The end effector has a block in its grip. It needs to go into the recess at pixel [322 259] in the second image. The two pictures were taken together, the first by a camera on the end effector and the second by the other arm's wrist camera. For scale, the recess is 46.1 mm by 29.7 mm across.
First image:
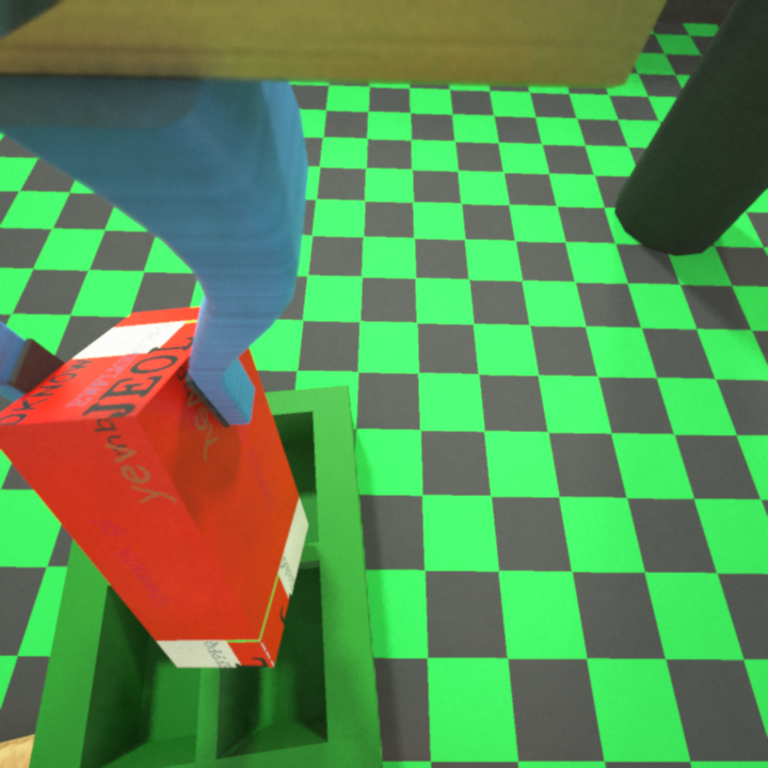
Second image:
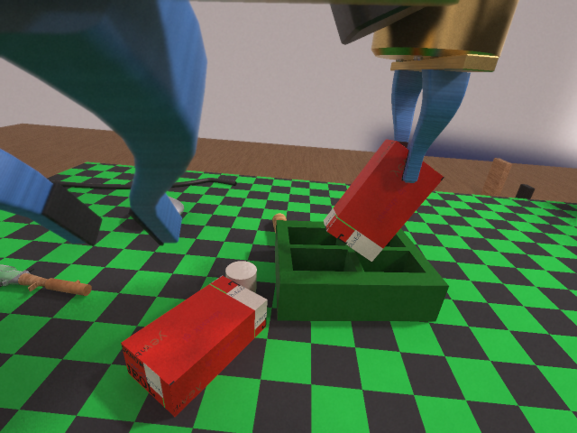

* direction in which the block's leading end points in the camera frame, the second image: [-0.57, 0.78, 0.25]
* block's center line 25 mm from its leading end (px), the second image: (368, 214)
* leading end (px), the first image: (251, 586)
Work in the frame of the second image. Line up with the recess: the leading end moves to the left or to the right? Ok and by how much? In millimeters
15.7 mm left
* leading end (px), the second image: (346, 240)
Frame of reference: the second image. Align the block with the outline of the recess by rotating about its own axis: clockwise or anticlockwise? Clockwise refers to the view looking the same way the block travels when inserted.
anticlockwise
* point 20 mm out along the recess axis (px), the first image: (255, 660)
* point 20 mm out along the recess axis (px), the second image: (325, 236)
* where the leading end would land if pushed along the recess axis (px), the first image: (264, 587)
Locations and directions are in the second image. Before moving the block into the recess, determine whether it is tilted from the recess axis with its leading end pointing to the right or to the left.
left
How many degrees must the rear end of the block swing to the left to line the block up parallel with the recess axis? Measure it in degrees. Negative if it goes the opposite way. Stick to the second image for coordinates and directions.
28
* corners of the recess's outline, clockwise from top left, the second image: (290, 247), (347, 249), (357, 271), (293, 270)
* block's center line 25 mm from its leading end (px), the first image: (222, 527)
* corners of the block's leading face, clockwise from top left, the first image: (235, 527), (308, 524), (274, 667), (177, 667)
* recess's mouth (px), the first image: (272, 650)
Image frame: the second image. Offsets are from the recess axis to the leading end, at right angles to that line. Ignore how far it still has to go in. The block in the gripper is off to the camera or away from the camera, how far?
Away from the camera, 7.1 mm.
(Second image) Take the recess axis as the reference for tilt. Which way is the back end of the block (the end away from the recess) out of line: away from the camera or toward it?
Away from the camera
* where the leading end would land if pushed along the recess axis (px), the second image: (343, 257)
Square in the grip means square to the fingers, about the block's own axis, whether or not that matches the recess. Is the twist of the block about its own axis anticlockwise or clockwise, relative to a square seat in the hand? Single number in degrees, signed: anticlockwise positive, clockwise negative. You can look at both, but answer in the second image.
-4
